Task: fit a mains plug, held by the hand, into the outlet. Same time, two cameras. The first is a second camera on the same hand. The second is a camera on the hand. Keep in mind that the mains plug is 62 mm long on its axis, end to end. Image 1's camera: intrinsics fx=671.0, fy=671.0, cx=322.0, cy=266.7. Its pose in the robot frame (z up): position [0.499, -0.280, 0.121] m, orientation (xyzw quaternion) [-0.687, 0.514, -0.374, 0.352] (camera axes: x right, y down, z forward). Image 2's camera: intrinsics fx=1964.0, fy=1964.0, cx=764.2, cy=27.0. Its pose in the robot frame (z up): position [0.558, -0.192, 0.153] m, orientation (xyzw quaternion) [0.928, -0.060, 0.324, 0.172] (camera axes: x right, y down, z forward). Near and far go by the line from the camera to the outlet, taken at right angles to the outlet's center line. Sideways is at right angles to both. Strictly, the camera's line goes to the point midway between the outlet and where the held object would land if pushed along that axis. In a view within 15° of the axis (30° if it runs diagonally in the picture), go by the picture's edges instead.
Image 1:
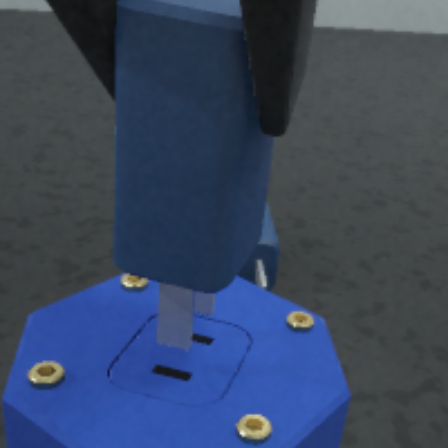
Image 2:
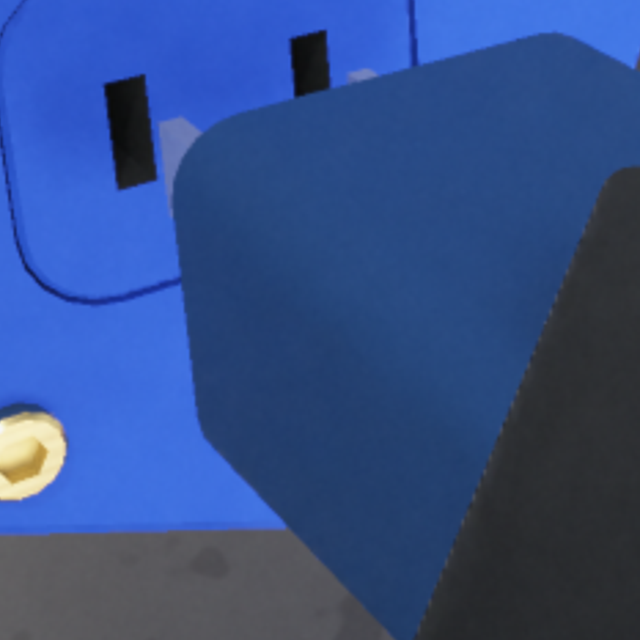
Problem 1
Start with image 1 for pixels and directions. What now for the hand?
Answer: It's lined up and straight, so guide it straight in.
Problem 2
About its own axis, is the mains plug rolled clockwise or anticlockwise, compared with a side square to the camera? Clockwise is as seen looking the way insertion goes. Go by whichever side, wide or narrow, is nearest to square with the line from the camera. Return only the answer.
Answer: Clockwise
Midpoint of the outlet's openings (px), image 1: (184, 354)
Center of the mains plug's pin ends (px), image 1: (186, 328)
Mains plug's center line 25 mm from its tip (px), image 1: (194, 213)
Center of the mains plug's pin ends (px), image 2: (268, 138)
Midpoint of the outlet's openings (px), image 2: (224, 108)
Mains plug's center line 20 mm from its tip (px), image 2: (424, 253)
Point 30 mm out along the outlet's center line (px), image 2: (454, 277)
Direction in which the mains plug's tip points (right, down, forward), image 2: [-0.62, -0.28, 0.73]
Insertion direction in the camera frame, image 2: [-0.62, -0.28, 0.73]
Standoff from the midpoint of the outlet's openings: 6 mm
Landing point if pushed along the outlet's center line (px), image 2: (226, 107)
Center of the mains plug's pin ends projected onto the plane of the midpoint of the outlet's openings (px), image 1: (184, 354)
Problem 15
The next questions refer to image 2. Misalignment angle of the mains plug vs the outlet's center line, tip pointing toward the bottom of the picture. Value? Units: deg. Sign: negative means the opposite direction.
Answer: 0
